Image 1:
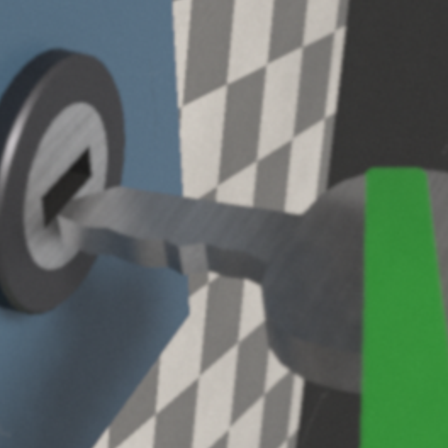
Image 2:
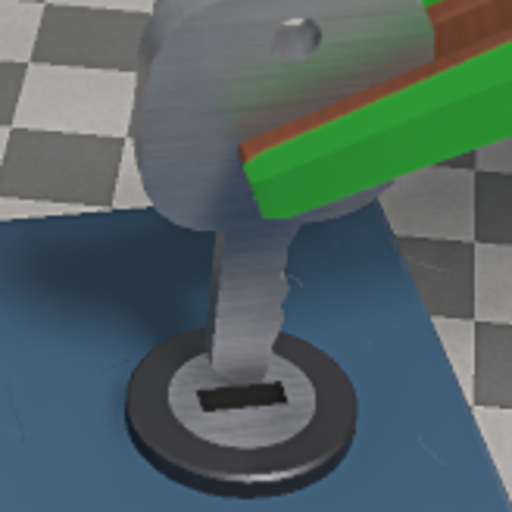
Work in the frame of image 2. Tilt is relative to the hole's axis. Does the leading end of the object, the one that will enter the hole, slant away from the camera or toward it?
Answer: away
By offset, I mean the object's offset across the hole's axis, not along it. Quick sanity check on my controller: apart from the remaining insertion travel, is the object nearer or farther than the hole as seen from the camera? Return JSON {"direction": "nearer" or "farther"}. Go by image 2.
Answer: {"direction": "farther"}
